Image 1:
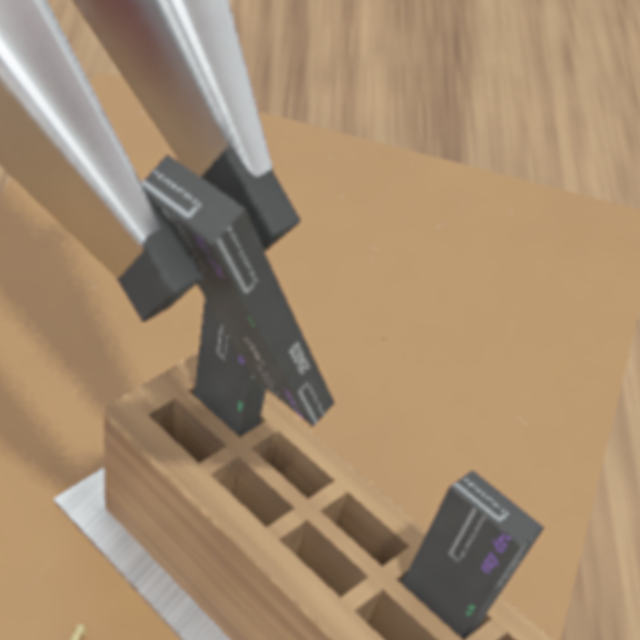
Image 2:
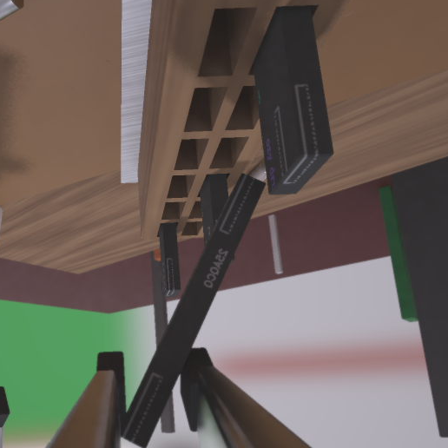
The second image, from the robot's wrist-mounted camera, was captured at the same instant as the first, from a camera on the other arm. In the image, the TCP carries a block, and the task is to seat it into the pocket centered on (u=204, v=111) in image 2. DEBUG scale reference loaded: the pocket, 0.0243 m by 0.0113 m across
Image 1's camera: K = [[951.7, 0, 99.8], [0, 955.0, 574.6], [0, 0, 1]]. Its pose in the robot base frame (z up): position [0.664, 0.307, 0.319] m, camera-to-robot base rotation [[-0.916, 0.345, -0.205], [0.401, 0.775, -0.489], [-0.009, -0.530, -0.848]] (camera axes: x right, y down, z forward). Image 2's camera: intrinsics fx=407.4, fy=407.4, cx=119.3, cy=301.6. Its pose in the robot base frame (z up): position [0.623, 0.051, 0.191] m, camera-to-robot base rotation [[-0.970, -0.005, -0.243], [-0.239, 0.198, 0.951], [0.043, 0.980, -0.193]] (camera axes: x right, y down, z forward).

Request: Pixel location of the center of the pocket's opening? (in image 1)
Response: (252, 491)
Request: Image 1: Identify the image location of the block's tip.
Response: (295, 392)
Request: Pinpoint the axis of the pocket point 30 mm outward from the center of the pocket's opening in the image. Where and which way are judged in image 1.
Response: (266, 422)
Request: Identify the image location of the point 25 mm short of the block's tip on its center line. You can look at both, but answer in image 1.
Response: (273, 351)
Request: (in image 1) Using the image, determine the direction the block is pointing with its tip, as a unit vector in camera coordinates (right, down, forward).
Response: [0.40, 0.23, 0.89]
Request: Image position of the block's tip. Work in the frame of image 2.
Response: (244, 193)
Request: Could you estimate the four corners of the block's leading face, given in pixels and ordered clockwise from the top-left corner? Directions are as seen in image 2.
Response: (243, 173), (265, 182), (245, 210), (227, 202)
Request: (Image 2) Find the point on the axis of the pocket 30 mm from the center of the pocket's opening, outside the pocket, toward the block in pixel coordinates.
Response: (211, 187)
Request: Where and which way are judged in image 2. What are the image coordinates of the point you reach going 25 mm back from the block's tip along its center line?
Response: (215, 255)
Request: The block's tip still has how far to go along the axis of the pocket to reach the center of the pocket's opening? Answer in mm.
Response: 33.0 mm
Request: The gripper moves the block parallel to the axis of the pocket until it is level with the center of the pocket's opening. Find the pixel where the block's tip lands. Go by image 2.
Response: (235, 107)
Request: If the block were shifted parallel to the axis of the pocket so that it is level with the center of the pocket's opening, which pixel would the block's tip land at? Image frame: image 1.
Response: (277, 470)
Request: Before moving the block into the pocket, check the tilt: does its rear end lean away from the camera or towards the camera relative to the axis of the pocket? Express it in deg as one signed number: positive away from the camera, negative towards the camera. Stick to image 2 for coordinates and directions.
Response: -10
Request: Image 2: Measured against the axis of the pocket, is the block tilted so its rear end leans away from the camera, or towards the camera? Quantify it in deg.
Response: 10° towards
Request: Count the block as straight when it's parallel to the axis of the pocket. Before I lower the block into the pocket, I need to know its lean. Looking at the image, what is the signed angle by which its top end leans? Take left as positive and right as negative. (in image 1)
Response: 18°
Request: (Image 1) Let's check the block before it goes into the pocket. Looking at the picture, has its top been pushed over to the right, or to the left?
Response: Left
